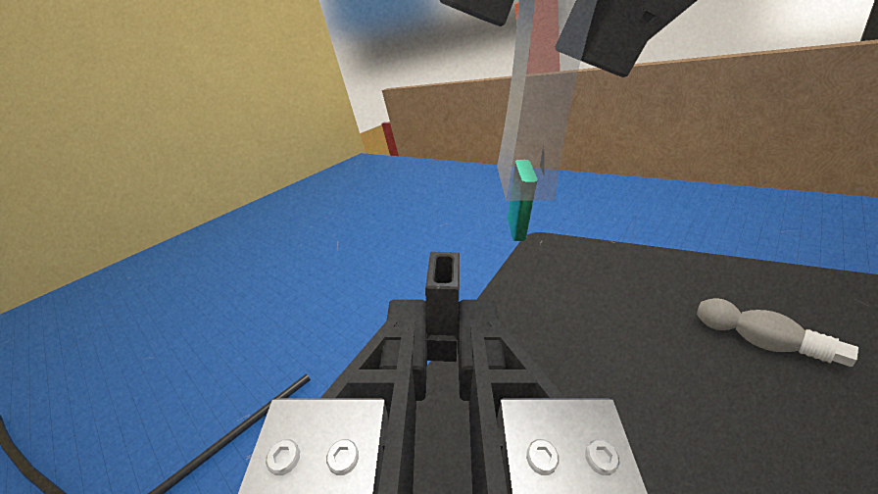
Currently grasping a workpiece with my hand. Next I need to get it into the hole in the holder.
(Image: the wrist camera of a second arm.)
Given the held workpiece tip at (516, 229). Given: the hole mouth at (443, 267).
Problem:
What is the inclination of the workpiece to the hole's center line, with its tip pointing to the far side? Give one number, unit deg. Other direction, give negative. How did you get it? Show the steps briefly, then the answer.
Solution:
If it were straight, the workpiece would be seen about 60° from end-on
It's seen about 52° from end-on
Its tail end leans 60 - 52 = 8° to the near side, so its tip points to the far side
Final answer: 8
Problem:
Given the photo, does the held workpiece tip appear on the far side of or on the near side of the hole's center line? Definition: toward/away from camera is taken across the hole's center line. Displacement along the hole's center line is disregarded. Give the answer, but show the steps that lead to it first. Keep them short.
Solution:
Tip at (516, 229), hole at (443, 267)
Gap along the axis ≈ 3.4 mm
Pushed straight in, it lands at (514, 241)
Its miss has a component of 32.4 px to the far side
Scale that way ≈ 2.42 px/mm
Offset = 32.4 / 2.42 = 13.4 mm
Final answer: far side
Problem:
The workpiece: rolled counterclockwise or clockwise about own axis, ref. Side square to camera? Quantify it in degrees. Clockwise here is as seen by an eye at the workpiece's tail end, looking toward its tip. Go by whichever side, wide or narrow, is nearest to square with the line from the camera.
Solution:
counterclockwise, 15 degrees
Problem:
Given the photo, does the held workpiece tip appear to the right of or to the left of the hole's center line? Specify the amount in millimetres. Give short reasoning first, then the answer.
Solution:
Tip at (516, 229), hole at (443, 267)
Gap along the axis ≈ 3.4 mm
Pushed straight in, it lands at (514, 241)
Its miss has a component of 68.4 px right
Scale that way ≈ 4.29 px/mm
Offset = 68.4 / 4.29 = 15.9 mm
Final answer: right, 15.9 mm
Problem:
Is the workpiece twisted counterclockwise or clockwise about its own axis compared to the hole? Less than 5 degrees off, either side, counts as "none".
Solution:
none
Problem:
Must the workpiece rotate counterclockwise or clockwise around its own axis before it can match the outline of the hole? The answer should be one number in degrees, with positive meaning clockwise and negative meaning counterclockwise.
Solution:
3
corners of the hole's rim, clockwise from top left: (436, 254), (452, 255), (451, 282), (433, 282)
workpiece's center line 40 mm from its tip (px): (546, 45)
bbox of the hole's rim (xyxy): [433, 254, 452, 282]
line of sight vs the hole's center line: 53 degrees
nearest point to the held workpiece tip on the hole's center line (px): (443, 255)
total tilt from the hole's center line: 8 degrees
